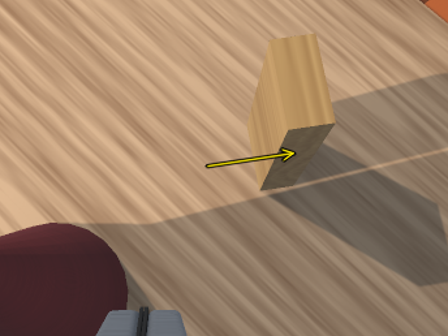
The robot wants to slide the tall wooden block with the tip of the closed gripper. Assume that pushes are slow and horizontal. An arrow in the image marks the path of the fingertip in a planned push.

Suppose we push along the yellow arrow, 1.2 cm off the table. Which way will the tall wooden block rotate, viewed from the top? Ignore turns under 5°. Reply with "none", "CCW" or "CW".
CCW
